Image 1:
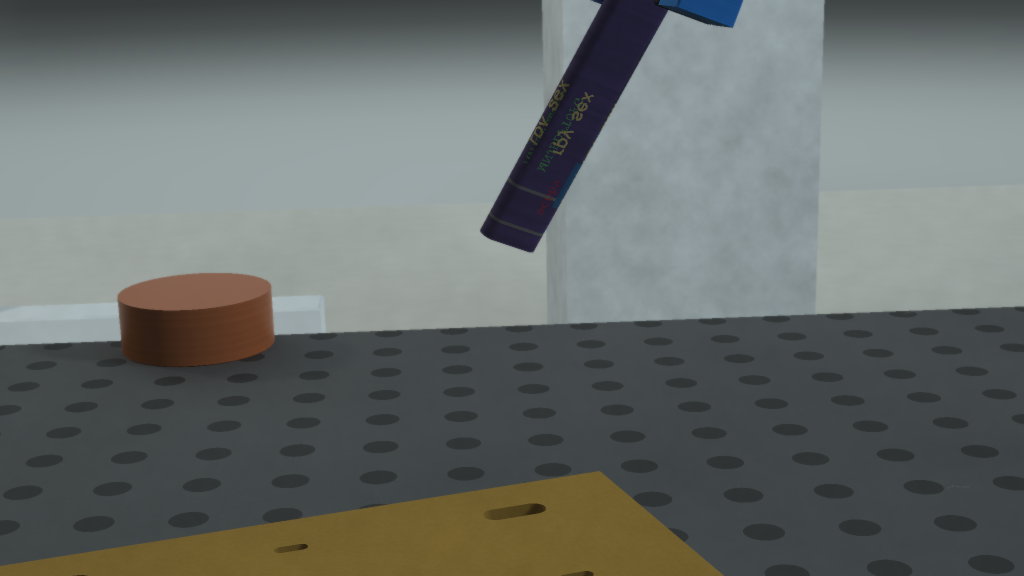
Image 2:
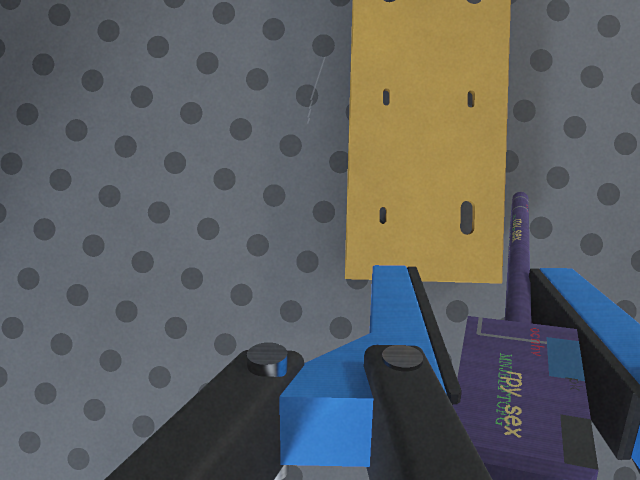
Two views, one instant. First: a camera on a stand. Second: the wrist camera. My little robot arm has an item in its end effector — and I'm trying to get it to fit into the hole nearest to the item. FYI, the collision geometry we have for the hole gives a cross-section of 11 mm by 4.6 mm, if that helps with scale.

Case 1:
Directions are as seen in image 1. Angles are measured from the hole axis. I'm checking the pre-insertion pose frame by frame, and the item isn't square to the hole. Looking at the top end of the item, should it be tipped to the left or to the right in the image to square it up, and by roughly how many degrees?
To the left, about 28.3°

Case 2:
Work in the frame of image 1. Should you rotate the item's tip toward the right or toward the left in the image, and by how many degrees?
Toward the right, 28.3°

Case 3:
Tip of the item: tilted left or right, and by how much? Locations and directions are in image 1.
Left by 28.3°

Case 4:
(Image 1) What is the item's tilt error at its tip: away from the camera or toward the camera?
The tip is off by 9.5° away from the camera.
